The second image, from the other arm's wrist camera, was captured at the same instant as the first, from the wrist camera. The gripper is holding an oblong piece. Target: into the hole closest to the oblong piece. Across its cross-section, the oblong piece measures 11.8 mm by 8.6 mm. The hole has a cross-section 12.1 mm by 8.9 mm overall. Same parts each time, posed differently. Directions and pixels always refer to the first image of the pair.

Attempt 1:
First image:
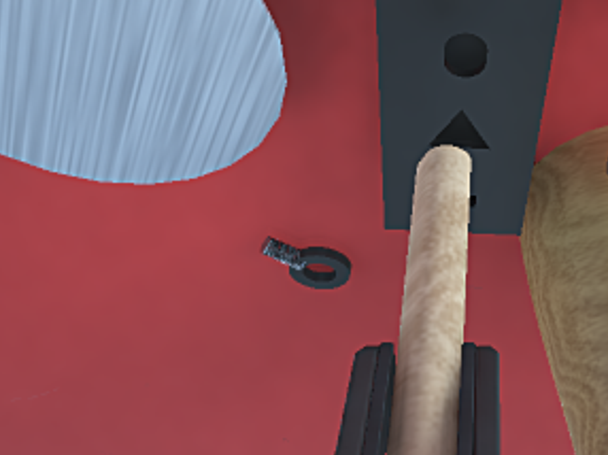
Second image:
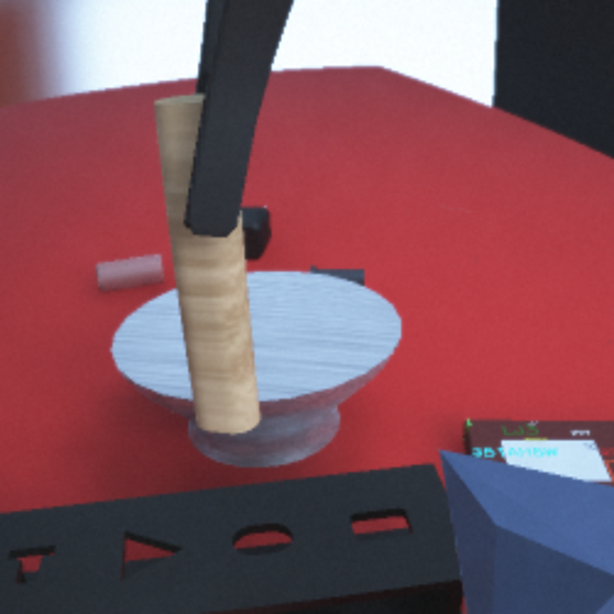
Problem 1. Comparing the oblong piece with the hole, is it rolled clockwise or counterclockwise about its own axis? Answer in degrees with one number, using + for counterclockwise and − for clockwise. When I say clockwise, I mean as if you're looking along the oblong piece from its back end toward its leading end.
-24
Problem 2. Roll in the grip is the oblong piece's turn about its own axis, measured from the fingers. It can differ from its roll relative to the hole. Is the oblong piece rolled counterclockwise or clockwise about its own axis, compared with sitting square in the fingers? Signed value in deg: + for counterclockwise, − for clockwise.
-29
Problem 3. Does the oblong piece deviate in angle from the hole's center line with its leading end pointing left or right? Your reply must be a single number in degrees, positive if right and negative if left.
0
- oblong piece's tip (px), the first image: (443, 166)
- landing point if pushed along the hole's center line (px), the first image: (449, 68)

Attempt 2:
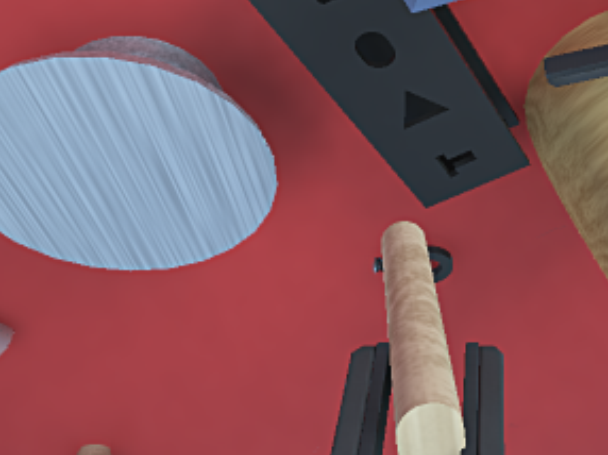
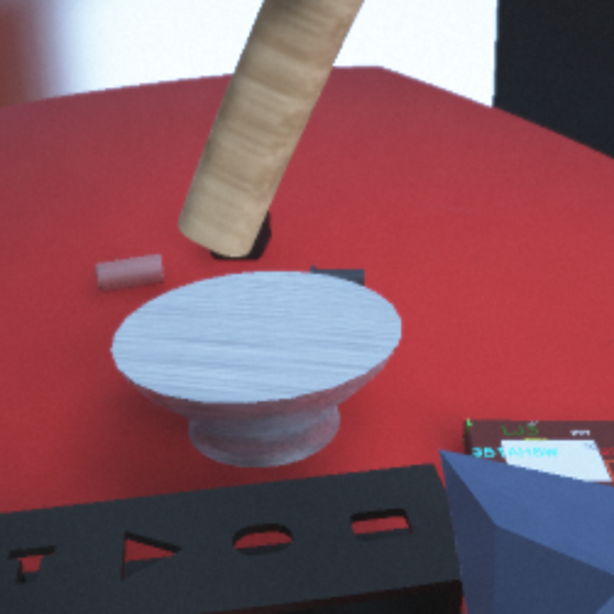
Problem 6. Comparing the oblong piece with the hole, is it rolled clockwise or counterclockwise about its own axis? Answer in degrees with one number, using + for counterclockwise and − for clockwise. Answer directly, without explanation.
-24
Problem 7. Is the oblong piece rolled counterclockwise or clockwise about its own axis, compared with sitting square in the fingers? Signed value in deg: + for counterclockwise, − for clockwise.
5
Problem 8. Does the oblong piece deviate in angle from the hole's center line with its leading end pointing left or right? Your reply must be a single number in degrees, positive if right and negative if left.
-1
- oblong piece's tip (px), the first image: (404, 249)
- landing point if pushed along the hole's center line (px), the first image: (391, 52)

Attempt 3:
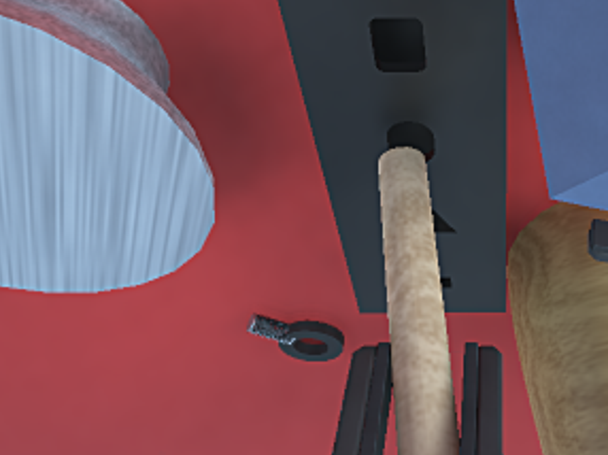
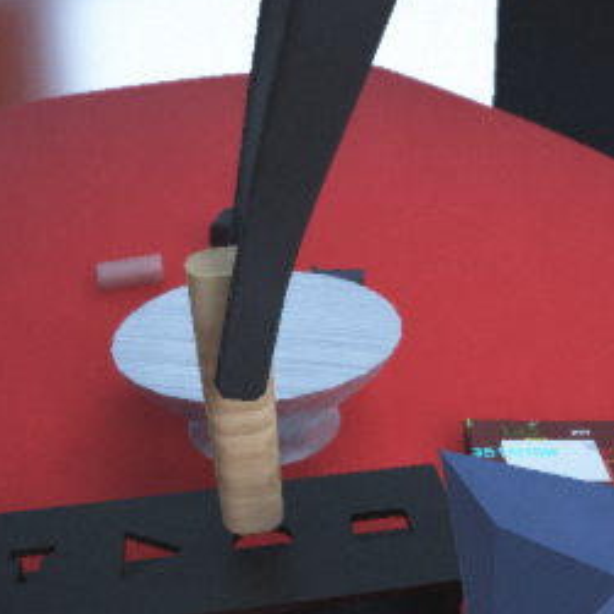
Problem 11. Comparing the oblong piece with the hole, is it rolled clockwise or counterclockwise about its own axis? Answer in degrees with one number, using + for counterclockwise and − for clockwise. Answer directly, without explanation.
0
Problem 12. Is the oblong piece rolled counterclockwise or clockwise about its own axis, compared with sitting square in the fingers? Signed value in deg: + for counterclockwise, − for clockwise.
0
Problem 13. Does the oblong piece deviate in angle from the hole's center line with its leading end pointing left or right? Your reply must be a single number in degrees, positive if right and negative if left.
-9
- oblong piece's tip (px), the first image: (402, 168)
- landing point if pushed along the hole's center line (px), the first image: (404, 148)

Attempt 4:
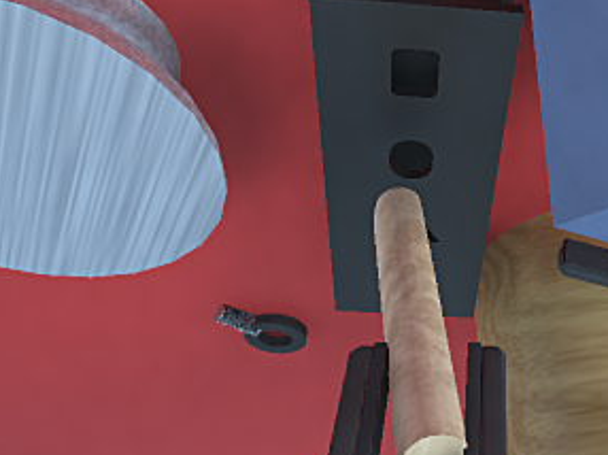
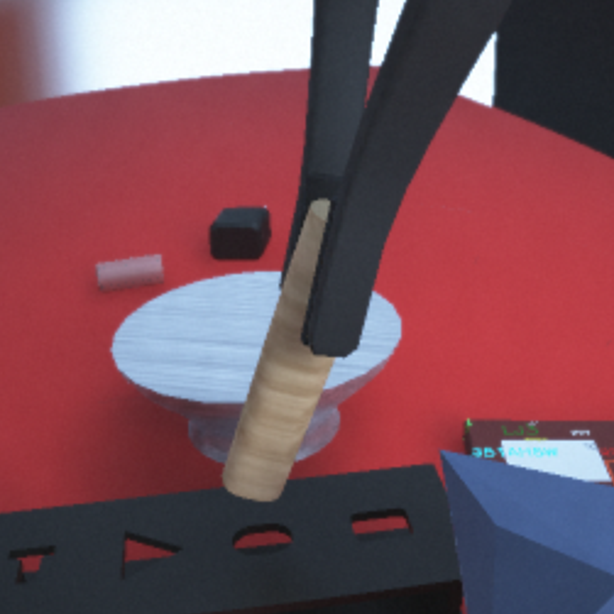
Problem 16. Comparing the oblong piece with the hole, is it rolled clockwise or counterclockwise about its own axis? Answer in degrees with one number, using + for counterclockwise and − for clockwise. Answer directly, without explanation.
-8
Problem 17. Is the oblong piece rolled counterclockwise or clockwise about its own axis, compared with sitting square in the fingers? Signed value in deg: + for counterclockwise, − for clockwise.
-12
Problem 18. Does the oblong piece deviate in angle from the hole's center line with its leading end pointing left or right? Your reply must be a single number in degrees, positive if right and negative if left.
-9
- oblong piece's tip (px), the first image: (397, 213)
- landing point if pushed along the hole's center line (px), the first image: (403, 161)

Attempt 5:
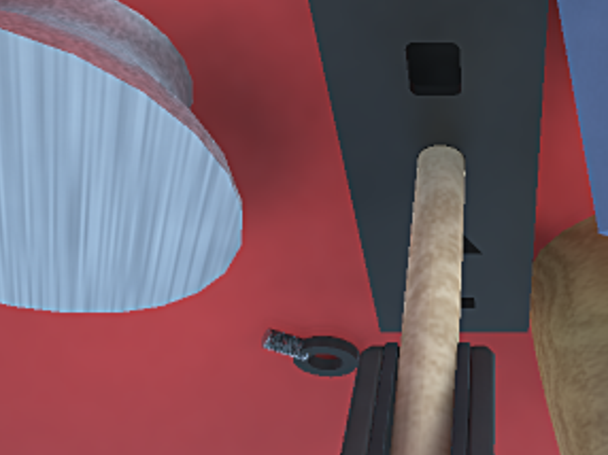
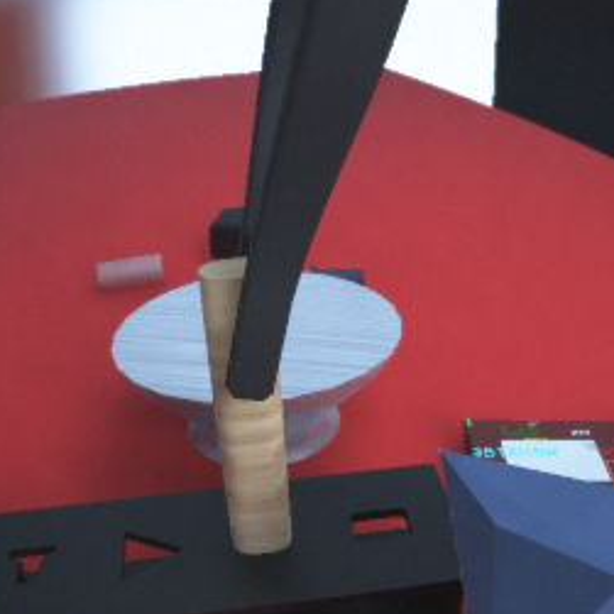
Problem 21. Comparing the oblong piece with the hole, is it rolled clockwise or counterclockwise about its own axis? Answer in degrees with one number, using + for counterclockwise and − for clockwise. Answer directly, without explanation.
0
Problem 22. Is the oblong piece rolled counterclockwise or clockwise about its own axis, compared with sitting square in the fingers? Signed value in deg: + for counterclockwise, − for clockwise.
0
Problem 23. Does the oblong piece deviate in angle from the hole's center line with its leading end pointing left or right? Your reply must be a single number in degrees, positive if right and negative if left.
0
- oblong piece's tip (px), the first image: (441, 166)
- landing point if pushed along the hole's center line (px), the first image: (441, 166)

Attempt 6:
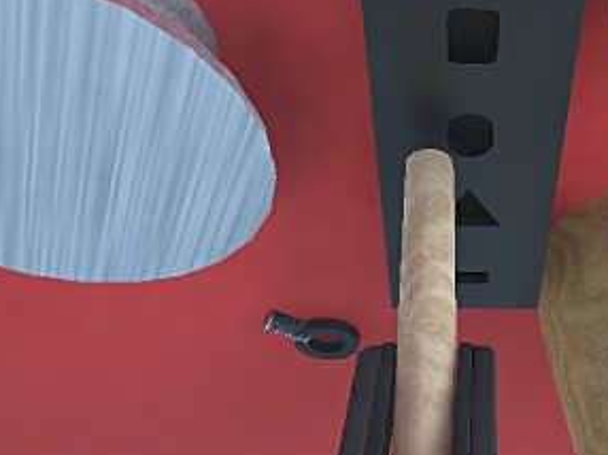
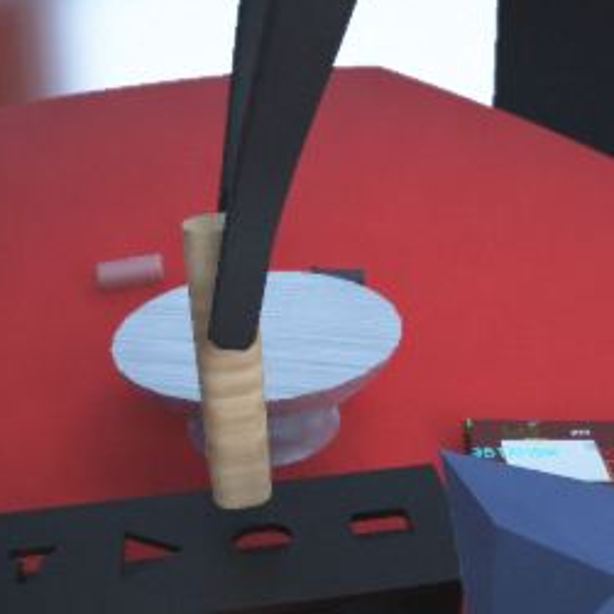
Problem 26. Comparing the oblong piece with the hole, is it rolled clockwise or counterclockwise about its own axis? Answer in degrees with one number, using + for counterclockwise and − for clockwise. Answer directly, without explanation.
5
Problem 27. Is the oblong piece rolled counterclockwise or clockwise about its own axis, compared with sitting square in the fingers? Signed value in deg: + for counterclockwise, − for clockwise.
3
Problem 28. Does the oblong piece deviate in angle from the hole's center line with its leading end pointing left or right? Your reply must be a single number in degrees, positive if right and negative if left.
-1
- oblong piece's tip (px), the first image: (430, 170)
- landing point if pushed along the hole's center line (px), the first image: (431, 146)
